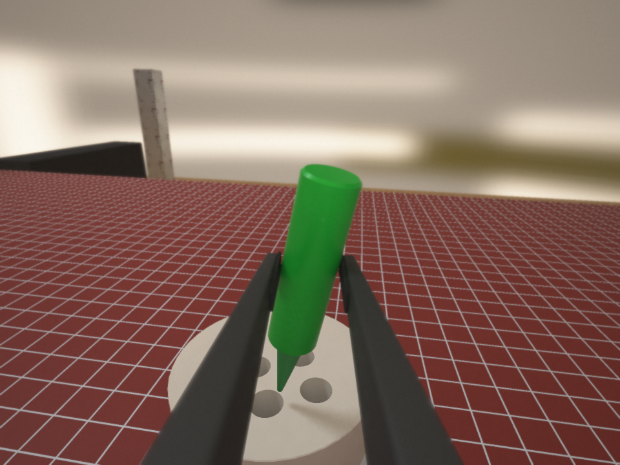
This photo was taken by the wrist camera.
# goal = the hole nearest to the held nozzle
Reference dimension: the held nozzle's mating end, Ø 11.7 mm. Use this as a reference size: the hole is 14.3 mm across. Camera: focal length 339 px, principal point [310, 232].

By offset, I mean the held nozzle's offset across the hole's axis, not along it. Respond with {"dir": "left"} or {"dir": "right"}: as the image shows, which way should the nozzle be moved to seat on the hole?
{"dir": "left"}

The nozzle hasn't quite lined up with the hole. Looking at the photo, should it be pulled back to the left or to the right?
It should be pulled back to the left.

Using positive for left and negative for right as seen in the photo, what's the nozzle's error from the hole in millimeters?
-5.6 mm

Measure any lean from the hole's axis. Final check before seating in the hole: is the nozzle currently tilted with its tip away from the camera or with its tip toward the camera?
It is tilted with its tip 6.5° away from the camera.

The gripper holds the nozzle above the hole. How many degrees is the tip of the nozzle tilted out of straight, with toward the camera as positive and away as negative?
-6.5°

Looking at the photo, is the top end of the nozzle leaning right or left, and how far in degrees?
Right, 9.7°

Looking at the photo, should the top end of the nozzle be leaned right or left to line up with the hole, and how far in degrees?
Left, 9.7°
